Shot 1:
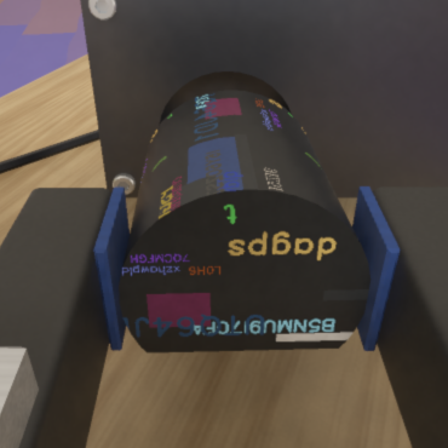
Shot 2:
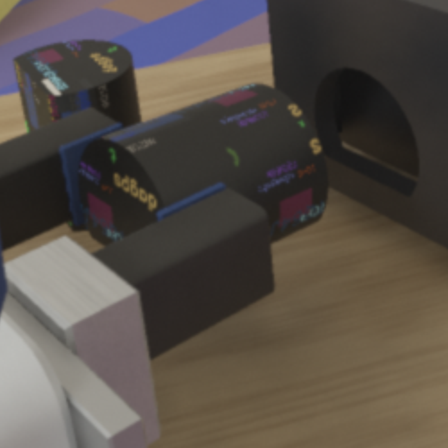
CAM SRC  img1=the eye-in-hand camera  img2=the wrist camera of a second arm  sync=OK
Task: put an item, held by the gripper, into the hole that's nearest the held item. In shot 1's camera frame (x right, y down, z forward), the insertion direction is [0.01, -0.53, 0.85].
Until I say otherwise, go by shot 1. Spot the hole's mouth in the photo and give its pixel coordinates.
(226, 137)
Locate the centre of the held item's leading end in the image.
(228, 171)
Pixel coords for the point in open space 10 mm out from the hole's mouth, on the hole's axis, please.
(226, 154)
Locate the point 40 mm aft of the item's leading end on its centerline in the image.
(243, 289)
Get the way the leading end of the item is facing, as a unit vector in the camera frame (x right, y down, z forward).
[-0.02, -0.48, 0.88]
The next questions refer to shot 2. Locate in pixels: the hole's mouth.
(364, 138)
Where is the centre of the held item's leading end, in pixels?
(273, 158)
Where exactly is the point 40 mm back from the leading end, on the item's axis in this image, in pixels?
(133, 217)
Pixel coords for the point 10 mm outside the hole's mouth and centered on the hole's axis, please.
(334, 152)
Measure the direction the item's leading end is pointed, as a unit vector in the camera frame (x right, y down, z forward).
[0.77, -0.28, 0.57]
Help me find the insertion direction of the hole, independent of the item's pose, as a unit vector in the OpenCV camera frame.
[0.79, -0.33, 0.52]
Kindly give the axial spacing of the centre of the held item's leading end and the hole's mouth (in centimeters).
2.92 cm
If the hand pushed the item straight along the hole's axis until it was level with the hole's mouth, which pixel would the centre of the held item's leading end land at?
(363, 116)
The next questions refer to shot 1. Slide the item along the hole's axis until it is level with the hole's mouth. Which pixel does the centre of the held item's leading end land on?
(226, 116)
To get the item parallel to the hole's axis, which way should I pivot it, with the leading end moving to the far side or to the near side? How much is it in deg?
Near side, 4°
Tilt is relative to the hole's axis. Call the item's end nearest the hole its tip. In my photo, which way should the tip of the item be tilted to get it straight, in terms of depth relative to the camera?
Toward the camera
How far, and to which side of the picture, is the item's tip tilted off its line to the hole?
2° to the left
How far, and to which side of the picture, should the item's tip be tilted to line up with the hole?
2° to the right
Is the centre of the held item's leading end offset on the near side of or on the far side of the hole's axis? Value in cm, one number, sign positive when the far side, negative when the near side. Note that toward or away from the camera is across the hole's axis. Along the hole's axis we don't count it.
-0.62
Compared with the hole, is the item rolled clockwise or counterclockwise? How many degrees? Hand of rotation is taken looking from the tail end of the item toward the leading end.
0°
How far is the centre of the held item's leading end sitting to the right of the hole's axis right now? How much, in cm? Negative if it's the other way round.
0.03
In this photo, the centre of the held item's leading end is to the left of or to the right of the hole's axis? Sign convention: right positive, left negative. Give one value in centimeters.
0.03
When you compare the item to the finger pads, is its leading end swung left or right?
Left
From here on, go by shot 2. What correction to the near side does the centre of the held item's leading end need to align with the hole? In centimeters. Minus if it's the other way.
-0.37
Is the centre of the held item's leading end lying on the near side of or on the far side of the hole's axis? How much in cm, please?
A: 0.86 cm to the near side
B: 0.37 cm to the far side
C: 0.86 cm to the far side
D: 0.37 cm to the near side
D
